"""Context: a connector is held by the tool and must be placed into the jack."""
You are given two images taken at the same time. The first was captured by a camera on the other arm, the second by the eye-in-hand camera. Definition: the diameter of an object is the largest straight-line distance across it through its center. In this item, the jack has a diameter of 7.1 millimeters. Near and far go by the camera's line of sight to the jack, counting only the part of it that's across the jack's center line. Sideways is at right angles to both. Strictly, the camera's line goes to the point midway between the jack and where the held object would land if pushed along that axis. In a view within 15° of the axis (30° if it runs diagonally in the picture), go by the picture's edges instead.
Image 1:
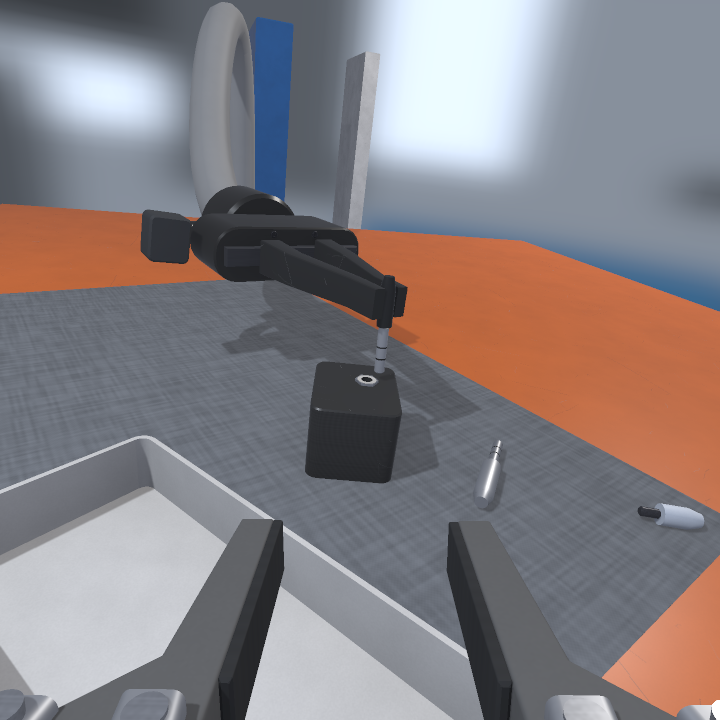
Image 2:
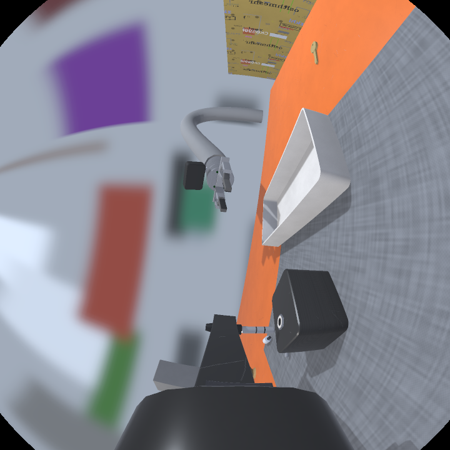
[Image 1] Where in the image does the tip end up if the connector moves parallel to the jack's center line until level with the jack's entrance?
(378, 377)
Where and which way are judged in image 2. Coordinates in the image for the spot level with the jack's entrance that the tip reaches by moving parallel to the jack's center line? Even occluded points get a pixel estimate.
(277, 329)
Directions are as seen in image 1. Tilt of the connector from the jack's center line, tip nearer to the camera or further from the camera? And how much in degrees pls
Nearer, 2°
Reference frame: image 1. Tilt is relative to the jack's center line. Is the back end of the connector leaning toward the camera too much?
No
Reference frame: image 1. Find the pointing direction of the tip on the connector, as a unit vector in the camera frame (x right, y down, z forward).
[-0.09, 0.93, 0.37]
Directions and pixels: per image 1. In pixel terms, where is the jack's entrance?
(366, 379)
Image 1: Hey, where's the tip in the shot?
(378, 372)
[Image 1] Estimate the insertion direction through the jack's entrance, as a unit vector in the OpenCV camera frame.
[-0.11, 0.91, 0.40]
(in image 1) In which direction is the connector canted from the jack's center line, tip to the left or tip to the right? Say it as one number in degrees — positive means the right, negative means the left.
2
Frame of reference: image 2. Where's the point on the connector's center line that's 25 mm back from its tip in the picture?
(246, 329)
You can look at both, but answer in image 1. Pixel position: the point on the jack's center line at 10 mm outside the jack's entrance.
(368, 364)
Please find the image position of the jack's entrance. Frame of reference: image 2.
(279, 321)
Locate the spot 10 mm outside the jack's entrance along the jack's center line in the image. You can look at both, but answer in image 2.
(268, 321)
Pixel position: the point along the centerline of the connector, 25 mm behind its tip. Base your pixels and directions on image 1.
(383, 334)
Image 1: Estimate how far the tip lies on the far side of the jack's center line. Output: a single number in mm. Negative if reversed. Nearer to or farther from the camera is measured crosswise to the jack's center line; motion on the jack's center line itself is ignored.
5.3
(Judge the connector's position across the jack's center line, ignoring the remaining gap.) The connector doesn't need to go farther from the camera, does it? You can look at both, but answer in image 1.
No, it doesn't.
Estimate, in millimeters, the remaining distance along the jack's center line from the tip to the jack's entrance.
3.5 mm
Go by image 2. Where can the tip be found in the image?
(274, 329)
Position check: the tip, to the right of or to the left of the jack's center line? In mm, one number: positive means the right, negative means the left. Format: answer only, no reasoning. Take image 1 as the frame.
6.8
